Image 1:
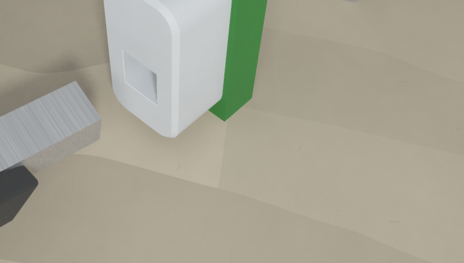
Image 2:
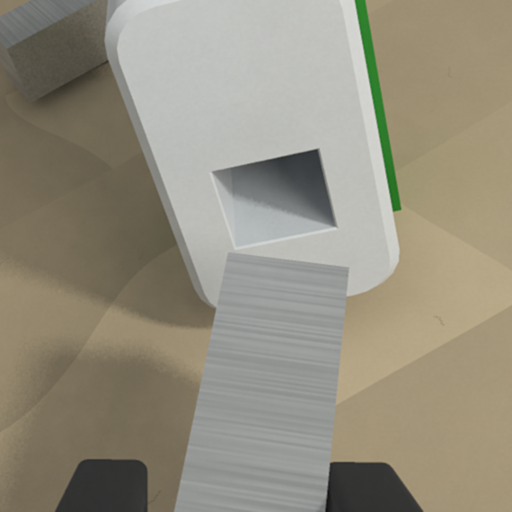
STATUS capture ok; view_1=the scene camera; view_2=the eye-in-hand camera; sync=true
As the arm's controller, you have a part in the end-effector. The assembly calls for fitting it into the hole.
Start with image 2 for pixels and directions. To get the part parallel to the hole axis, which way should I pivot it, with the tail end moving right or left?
right
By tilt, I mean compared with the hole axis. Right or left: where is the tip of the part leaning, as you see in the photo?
right
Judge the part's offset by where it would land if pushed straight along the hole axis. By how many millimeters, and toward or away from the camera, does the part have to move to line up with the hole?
3.3 mm away from the camera.
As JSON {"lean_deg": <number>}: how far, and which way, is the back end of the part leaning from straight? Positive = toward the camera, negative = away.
{"lean_deg": -2}
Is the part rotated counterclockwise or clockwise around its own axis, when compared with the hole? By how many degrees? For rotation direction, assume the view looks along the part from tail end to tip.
15 degrees clockwise
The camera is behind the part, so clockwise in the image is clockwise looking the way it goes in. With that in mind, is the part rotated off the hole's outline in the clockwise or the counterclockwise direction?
It's rotated off in the clockwise direction.
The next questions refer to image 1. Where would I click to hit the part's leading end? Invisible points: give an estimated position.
(87, 110)
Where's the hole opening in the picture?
(139, 78)
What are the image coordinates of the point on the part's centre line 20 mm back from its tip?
(37, 136)
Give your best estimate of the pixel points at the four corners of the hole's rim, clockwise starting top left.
(122, 50), (155, 74), (156, 105), (125, 82)
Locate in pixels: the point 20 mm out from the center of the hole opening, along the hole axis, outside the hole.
(101, 106)
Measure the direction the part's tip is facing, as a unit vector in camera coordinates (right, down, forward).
[0.78, -0.46, 0.43]
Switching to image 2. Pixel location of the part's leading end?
(284, 299)
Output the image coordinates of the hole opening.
(275, 201)
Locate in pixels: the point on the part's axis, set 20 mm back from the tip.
(267, 408)
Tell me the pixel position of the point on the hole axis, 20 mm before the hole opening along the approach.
(284, 284)
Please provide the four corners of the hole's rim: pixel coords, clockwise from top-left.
(211, 173), (317, 150), (336, 228), (236, 248)
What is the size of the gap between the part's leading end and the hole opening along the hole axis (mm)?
26.4
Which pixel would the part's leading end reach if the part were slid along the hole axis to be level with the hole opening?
(272, 186)
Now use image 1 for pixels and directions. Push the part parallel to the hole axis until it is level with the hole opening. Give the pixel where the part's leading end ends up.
(139, 72)
